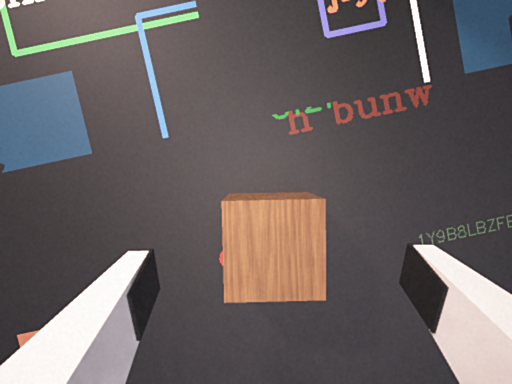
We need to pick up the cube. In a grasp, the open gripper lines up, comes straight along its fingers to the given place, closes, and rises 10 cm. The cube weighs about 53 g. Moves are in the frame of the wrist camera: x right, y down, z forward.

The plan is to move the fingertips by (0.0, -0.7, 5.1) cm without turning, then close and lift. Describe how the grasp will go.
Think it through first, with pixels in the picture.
Open fingertips: (187, 232) and (357, 228)
Their height above the table: 1.4 cm
Way in: clear.
The fingers overlap it by 3.6 cm from their tips.
Width at the pads: 4.4 cm
Once gripped, the pads press on it head-on.
Weight: about 53 g
Center of mass: (271, 240)
The pads can hold that.
Answer: It's held firmly, and lifts cleanly.

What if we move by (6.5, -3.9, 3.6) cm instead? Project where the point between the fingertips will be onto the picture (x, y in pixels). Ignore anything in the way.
(409, 167)

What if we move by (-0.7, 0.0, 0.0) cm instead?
(262, 266)
